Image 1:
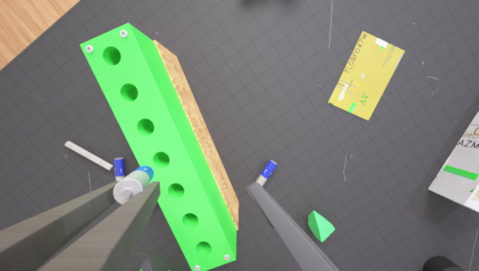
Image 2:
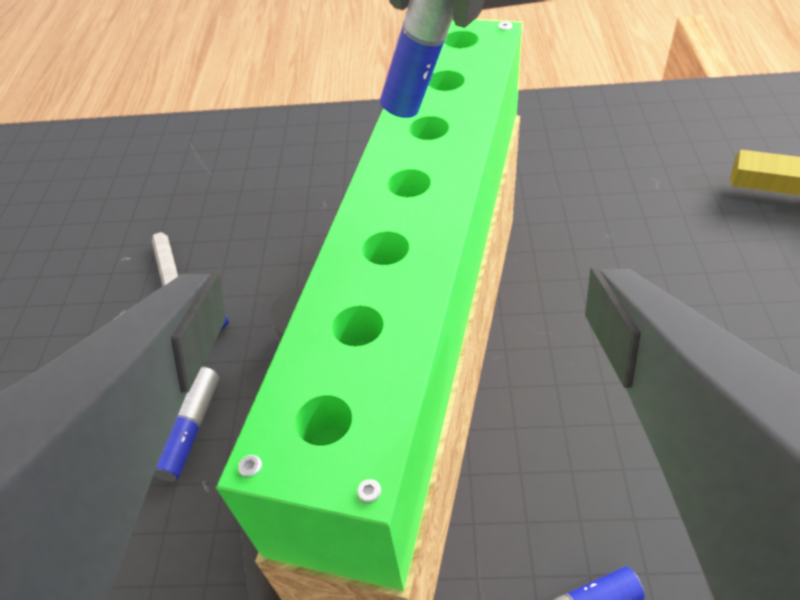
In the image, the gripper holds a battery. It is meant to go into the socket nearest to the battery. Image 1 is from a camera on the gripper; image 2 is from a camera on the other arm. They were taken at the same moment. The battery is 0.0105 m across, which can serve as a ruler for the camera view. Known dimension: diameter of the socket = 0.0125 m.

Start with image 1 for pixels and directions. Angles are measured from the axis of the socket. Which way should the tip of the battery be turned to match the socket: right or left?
Right
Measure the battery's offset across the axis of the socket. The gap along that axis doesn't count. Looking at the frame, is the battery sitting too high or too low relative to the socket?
Too low
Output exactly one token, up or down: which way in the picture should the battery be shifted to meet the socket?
up
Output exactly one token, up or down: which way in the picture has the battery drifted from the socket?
down
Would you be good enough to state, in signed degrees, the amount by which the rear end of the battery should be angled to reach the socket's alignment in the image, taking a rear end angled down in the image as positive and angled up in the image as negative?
+9.6°
